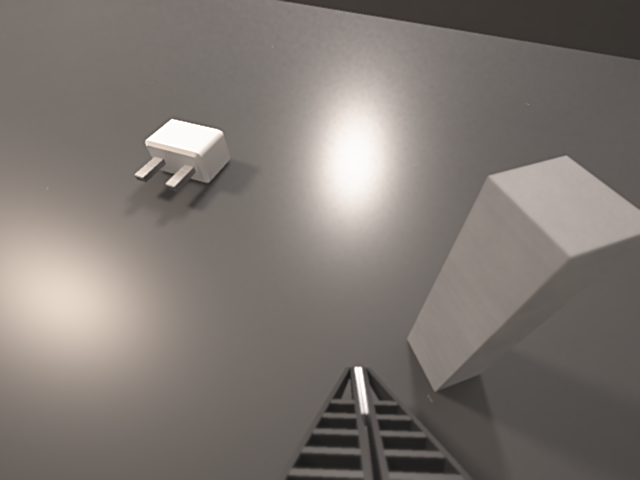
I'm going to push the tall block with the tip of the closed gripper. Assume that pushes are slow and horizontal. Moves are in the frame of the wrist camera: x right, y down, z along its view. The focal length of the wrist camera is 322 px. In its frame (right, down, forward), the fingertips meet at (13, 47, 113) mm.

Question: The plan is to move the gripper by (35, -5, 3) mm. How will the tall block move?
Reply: It slides, and turns counterclockwise by about 35° (seen from above).
